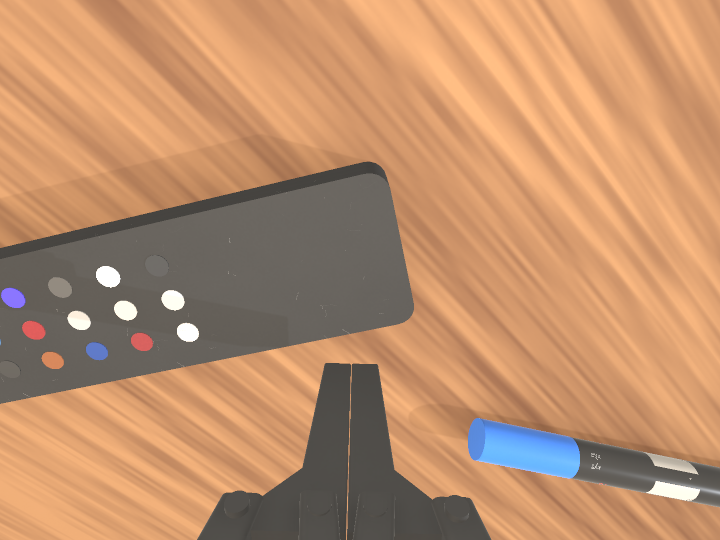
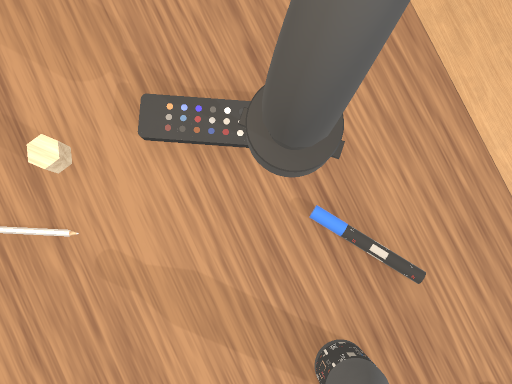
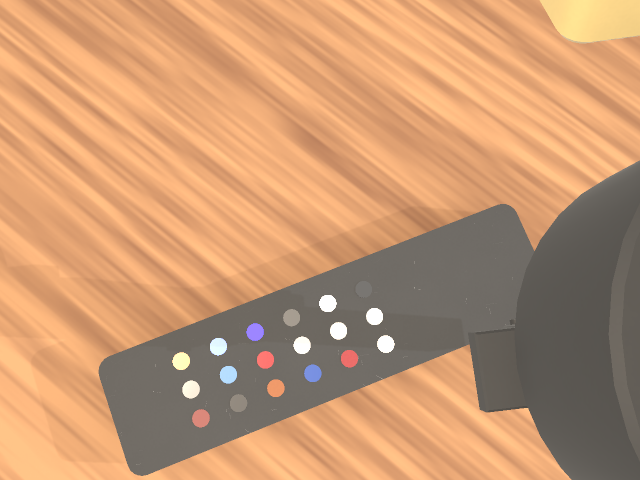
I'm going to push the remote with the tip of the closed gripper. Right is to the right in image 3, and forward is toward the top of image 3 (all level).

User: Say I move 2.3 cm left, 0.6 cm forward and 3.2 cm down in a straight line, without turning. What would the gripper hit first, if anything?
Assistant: The remote
